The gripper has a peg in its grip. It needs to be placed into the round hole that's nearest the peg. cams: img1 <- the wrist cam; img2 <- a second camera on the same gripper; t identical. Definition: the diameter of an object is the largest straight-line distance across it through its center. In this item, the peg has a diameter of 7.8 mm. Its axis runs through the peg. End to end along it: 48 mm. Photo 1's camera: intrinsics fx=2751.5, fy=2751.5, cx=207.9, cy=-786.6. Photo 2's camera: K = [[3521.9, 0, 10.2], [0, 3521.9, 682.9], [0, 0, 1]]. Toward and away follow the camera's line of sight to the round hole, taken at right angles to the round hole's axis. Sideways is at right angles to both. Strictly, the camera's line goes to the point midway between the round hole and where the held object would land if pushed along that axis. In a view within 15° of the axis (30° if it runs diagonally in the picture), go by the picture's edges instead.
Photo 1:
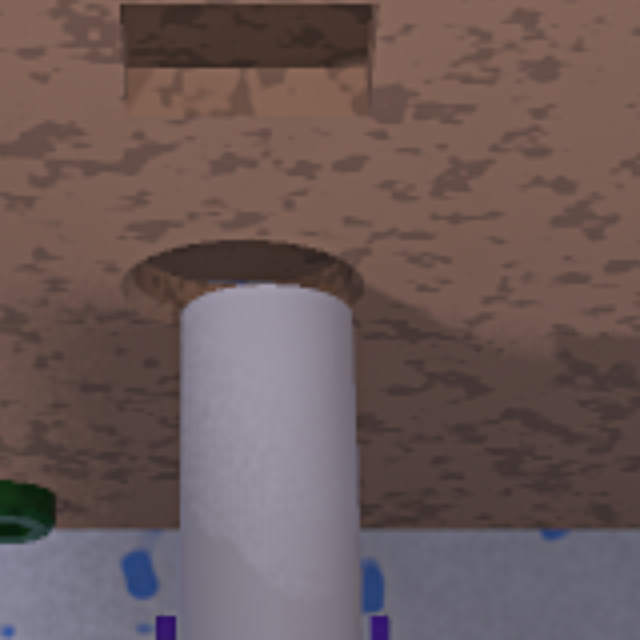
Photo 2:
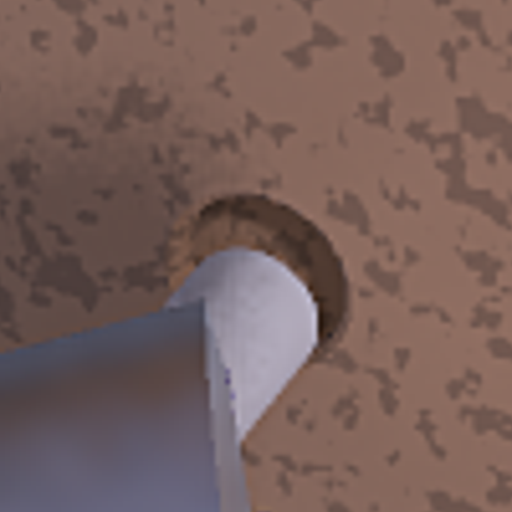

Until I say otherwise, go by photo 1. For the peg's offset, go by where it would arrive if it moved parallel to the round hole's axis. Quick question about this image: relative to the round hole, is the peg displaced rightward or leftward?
It's displaced rightward.

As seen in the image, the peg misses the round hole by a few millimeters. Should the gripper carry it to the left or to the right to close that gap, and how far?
To the left, 1.1 mm
